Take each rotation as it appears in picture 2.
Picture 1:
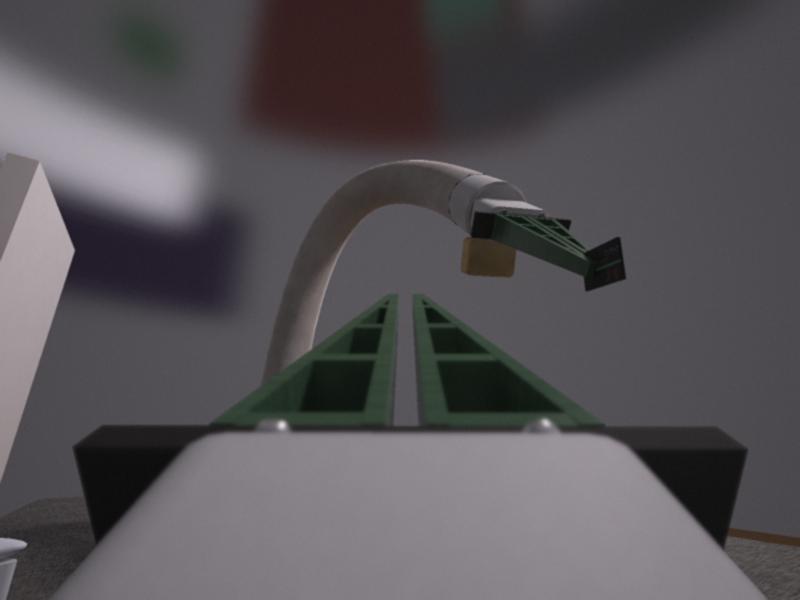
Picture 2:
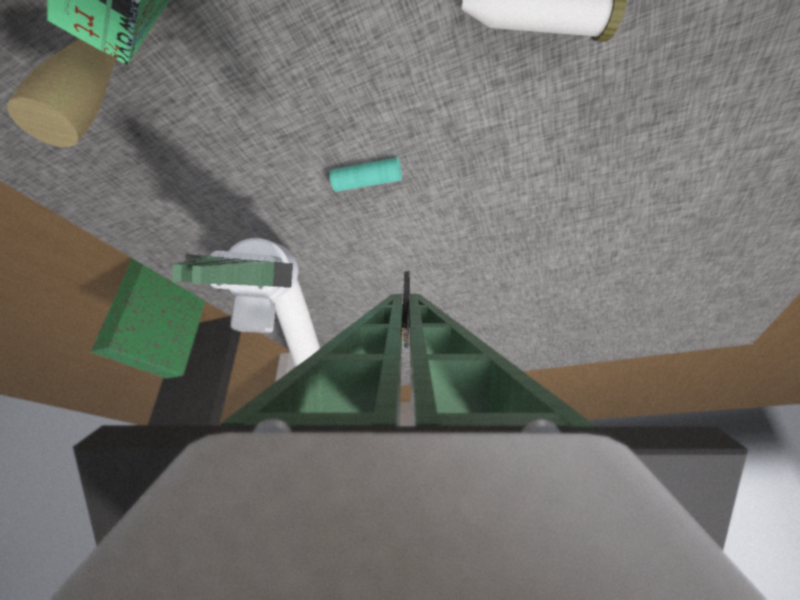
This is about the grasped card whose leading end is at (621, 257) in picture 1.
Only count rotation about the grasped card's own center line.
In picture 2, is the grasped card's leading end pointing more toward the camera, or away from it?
Away
